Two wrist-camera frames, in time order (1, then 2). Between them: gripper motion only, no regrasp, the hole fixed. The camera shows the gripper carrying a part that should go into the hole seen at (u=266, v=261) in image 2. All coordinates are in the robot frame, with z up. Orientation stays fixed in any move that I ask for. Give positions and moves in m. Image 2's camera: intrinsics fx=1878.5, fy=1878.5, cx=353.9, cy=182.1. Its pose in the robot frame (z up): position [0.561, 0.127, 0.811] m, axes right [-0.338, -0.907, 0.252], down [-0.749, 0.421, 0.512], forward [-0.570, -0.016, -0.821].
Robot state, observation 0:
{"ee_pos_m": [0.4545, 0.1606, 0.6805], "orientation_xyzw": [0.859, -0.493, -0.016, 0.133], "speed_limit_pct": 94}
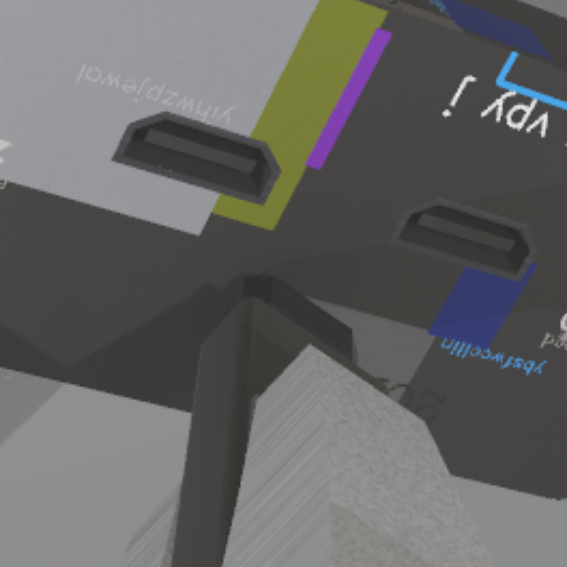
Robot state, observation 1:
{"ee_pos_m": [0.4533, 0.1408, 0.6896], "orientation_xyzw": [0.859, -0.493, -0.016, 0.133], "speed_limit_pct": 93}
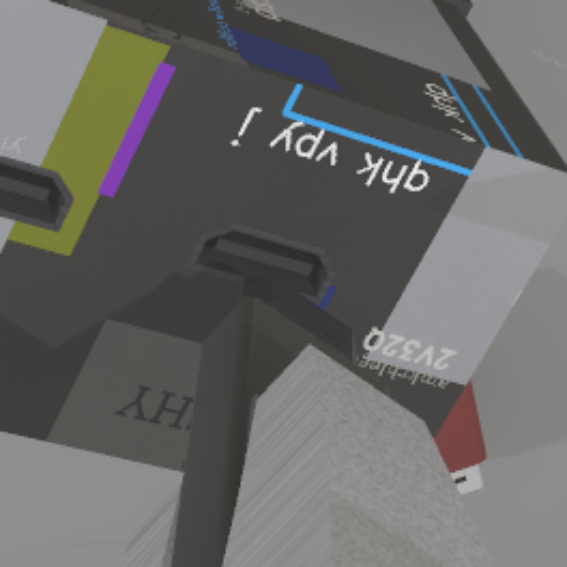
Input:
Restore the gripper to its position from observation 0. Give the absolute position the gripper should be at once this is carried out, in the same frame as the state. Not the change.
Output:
[0.4545, 0.1606, 0.6805]
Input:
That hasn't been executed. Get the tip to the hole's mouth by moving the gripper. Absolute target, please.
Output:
[0.4523, 0.1419, 0.6776]
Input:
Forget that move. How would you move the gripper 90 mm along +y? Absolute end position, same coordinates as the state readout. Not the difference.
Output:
[0.4533, 0.2308, 0.6896]
